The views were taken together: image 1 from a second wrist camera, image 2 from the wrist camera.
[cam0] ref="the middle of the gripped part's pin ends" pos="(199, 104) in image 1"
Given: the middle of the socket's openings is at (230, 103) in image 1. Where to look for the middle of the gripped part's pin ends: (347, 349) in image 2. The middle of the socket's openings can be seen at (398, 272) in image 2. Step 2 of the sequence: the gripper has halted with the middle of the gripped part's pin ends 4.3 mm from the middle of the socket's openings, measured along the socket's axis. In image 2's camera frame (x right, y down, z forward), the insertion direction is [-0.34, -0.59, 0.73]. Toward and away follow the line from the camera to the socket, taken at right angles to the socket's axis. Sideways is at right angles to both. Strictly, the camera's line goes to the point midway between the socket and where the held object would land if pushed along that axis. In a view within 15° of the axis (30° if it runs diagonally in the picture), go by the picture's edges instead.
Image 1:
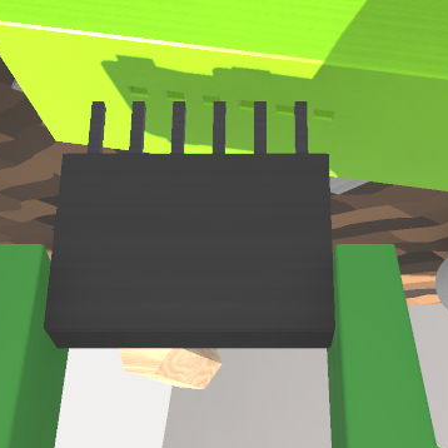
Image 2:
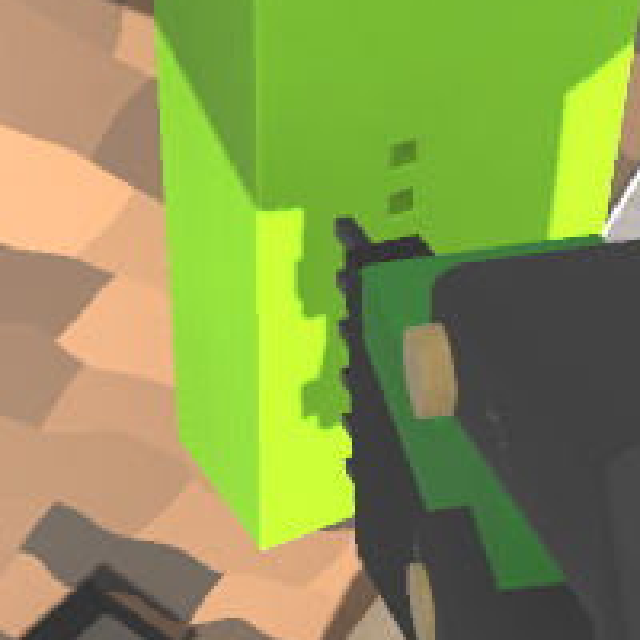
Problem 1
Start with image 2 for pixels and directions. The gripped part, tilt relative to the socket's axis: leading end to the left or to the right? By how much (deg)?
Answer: right, 4.6°
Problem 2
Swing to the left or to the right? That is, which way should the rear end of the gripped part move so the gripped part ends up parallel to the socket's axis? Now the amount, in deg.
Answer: right, 4.6°
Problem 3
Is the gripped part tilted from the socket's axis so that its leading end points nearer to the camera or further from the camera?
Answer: further
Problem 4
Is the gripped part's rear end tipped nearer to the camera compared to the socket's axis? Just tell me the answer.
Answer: yes
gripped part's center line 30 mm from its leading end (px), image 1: (191, 326)
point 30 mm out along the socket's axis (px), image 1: (195, 317)
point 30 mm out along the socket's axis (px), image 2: (609, 474)
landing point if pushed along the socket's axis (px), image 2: (323, 323)
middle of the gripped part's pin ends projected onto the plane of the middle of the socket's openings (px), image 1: (205, 73)
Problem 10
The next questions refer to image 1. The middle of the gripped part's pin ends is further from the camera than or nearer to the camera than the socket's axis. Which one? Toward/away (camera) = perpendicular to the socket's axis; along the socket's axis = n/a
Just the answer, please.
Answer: nearer
